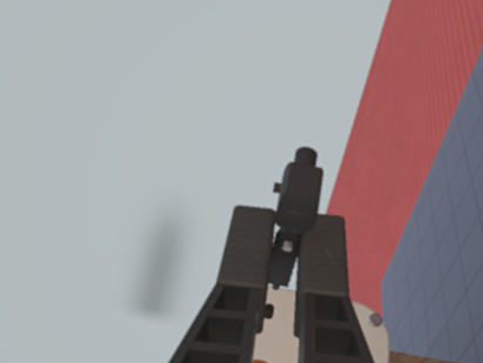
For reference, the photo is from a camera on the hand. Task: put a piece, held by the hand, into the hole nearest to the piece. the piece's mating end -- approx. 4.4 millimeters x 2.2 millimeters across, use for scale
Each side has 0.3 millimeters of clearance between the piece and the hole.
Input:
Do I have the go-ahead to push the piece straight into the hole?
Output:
Yes. It's lined up and straight, so push it straight in.
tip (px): x=276, y=283
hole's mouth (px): x=269, y=311
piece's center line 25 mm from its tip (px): x=287, y=240
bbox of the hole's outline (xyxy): [263, 303, 274, 319]
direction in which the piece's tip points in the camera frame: [-0.15, 0.53, 0.83]
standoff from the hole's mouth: 21.8 mm
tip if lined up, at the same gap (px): x=276, y=282
